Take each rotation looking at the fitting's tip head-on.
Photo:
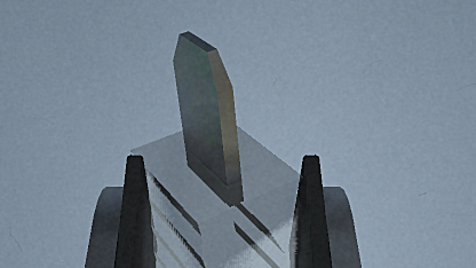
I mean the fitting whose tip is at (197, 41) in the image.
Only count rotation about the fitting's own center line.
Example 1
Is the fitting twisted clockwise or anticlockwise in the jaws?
anticlockwise
